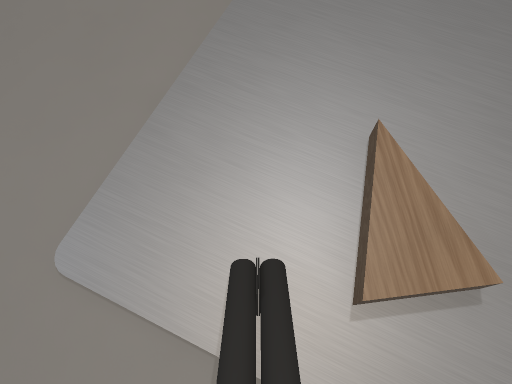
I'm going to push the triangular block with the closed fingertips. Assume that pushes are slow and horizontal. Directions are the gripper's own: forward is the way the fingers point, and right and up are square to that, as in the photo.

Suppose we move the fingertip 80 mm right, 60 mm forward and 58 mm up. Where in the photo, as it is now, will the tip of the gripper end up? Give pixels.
[394, 123]

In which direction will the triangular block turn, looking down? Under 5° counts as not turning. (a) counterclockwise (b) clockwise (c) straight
b
